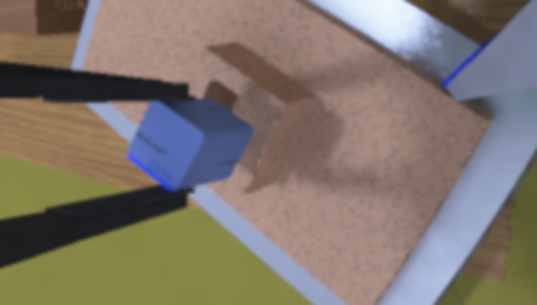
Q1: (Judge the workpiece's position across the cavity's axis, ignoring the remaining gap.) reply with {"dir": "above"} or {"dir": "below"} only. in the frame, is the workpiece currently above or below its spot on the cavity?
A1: {"dir": "below"}
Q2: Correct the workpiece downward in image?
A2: No
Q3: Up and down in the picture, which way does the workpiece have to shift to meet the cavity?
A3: Up
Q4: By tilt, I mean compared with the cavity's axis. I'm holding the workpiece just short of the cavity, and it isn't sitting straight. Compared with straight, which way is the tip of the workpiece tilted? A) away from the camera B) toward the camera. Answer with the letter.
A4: A
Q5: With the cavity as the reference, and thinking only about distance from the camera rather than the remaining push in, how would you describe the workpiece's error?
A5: Closer to the camera than the target
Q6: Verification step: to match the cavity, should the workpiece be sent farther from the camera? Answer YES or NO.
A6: YES
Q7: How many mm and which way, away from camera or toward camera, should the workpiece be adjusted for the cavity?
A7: 3.7 mm away from the camera.
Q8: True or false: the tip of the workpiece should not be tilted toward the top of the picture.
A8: False
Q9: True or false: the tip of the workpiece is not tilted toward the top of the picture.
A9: True
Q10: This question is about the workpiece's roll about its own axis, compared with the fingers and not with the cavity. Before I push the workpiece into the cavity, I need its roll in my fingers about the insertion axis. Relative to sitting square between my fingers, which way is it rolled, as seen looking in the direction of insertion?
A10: Clockwise
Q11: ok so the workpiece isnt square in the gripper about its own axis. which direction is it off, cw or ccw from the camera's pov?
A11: cw
